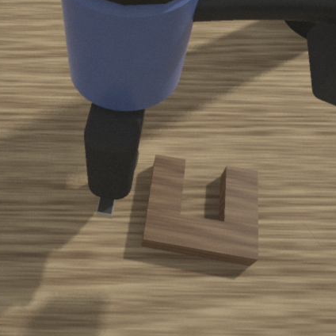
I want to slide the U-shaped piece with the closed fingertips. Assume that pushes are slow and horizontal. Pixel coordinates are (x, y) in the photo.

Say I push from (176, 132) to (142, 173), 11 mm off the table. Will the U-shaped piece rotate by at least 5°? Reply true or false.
true
